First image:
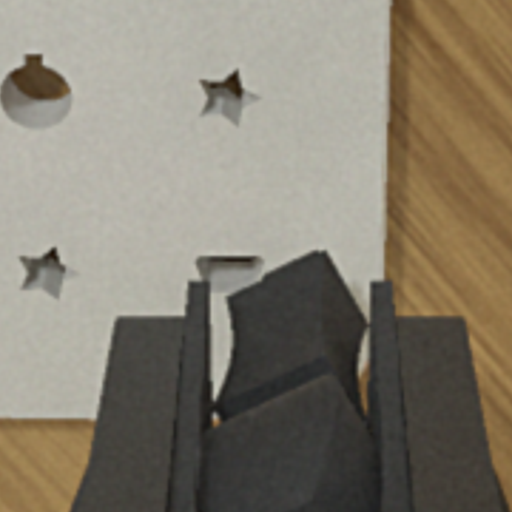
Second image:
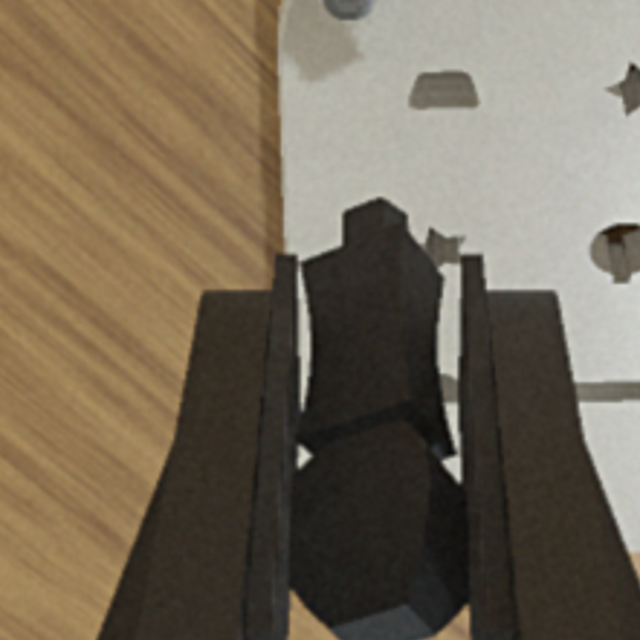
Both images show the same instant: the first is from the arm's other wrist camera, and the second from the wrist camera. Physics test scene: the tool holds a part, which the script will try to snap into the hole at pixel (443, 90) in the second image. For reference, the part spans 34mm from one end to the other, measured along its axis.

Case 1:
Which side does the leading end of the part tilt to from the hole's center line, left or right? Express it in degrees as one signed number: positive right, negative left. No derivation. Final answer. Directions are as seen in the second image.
-1

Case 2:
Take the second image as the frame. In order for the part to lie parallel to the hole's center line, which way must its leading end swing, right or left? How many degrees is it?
1 deg right

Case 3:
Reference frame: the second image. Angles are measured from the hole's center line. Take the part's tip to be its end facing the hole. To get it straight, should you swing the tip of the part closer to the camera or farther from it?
farther

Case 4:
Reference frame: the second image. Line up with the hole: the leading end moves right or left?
Right

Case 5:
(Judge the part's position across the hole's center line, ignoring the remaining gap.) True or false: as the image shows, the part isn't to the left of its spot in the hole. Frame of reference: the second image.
False

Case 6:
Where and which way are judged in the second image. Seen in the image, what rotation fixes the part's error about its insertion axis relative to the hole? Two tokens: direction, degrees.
clockwise 28

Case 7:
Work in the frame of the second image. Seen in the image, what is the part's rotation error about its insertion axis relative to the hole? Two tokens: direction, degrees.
anticlockwise 28

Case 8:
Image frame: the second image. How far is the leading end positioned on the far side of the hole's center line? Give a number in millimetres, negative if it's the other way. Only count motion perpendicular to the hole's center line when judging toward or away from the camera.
5

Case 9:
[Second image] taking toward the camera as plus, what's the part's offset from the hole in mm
-5 mm
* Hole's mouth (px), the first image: [229, 274]
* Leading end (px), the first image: [298, 276]
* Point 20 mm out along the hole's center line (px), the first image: [217, 428]
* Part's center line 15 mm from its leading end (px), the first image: [294, 377]
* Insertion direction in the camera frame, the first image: [0.01, -0.37, 0.93]
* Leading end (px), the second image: [370, 214]
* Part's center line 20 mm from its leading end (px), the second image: [376, 439]
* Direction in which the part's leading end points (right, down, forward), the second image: [-0.02, -0.60, 0.80]
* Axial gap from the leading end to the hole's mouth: 8 mm
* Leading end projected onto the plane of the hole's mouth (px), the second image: [370, 144]
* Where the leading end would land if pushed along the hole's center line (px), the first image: [299, 219]

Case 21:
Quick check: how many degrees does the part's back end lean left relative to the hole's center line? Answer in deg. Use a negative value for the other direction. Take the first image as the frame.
1
